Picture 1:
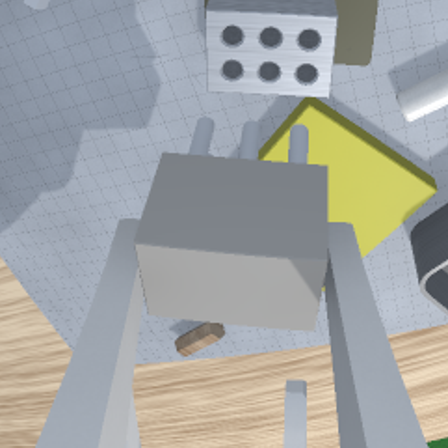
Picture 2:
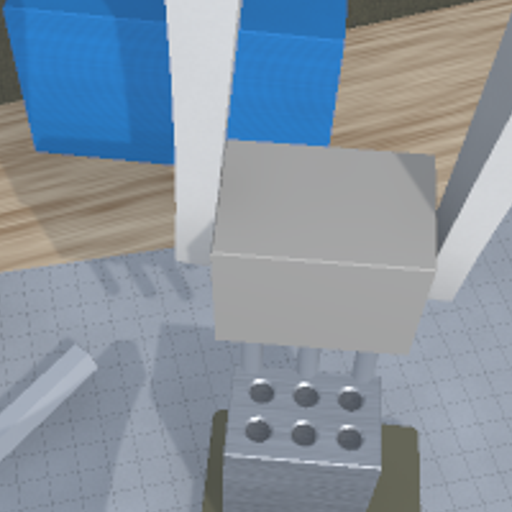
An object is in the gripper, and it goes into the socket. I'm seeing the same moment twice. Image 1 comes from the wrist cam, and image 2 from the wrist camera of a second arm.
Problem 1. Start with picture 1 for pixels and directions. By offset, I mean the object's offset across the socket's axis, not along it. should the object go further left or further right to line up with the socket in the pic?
further right
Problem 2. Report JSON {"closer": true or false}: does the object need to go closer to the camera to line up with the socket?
{"closer": true}
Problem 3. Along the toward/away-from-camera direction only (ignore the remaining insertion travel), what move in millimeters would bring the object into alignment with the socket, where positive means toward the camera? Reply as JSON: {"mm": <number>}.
{"mm": 7}
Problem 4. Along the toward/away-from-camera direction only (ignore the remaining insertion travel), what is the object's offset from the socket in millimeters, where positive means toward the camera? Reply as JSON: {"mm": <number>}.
{"mm": -7}
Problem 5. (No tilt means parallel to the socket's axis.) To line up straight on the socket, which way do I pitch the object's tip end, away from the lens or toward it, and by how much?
Away from the lens, 5°
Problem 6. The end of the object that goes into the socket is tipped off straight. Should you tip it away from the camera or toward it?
away
